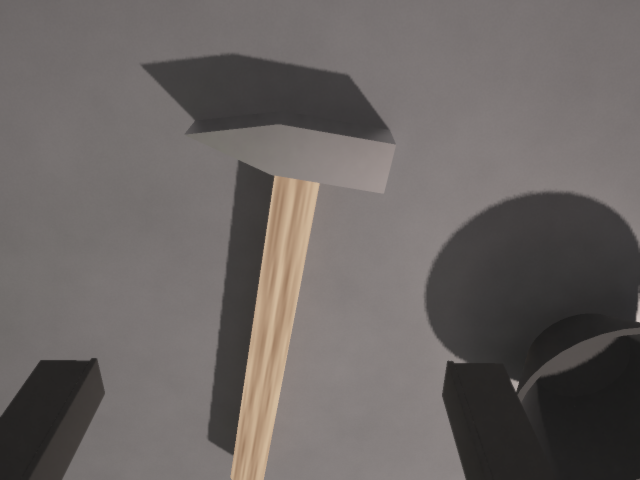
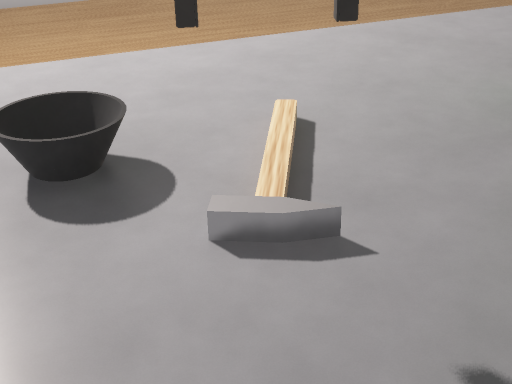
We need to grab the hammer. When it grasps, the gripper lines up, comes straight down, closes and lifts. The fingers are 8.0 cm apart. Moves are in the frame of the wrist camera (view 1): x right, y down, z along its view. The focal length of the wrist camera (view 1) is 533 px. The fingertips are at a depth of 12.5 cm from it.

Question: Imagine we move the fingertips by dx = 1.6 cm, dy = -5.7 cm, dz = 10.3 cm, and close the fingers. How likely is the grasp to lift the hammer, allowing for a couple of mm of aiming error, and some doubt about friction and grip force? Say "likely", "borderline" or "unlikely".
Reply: borderline

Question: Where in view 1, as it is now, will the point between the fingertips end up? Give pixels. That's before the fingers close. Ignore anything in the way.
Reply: [331, 182]

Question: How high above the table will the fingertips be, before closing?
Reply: 1.5 cm
